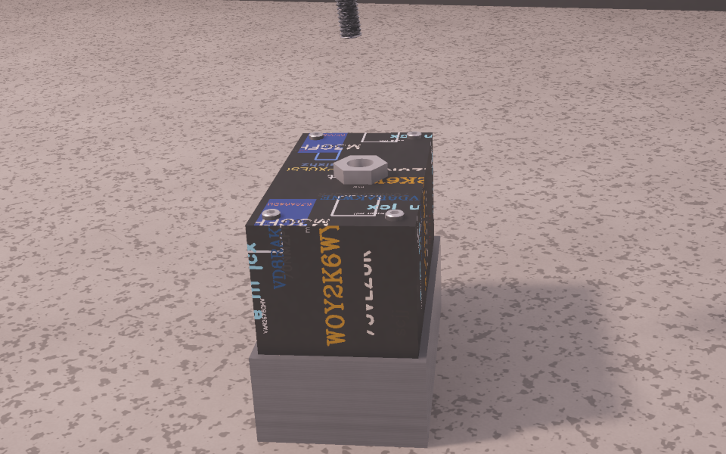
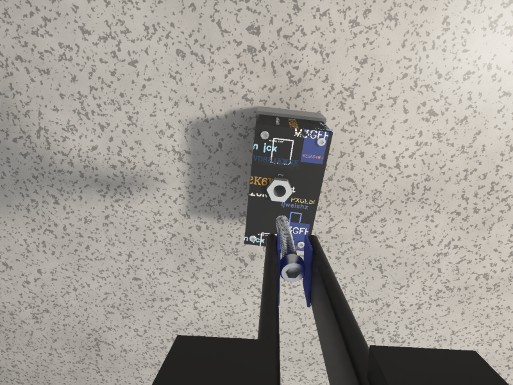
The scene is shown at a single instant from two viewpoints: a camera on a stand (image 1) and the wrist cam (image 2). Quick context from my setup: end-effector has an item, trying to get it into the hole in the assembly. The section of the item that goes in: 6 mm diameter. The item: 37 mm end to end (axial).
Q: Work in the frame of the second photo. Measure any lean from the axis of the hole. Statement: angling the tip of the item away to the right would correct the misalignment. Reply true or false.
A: true
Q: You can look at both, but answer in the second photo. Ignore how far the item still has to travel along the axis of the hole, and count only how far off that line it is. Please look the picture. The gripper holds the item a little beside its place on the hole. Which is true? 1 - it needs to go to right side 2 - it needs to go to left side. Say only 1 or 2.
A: 2
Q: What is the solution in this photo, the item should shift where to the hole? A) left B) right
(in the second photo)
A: A
